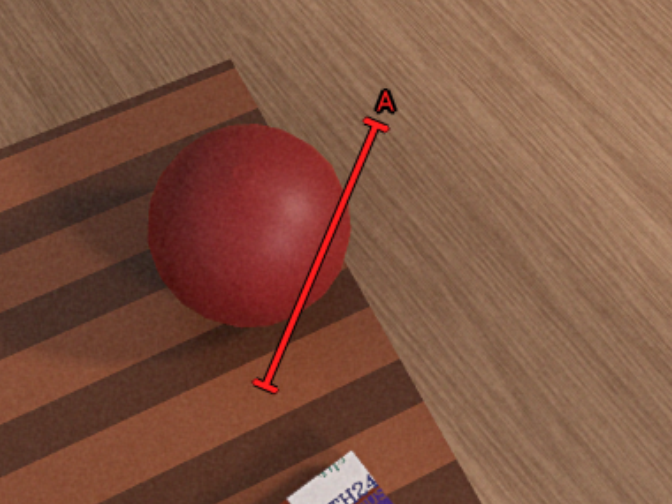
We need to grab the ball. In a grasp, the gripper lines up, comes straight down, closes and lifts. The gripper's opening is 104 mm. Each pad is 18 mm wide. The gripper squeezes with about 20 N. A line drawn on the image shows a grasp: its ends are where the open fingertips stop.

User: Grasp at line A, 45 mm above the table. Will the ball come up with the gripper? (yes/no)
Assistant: no
